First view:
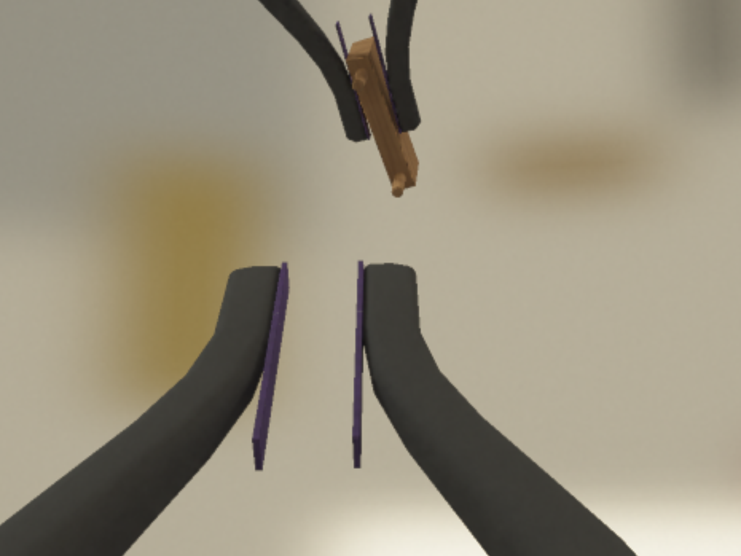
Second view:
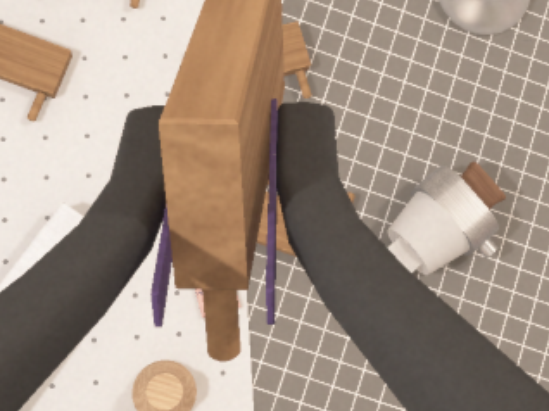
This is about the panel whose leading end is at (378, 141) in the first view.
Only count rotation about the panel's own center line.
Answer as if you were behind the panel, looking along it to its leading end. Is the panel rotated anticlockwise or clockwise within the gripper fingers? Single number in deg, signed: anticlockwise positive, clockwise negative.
-4.6

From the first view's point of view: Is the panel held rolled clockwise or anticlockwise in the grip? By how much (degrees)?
4.6° anticlockwise
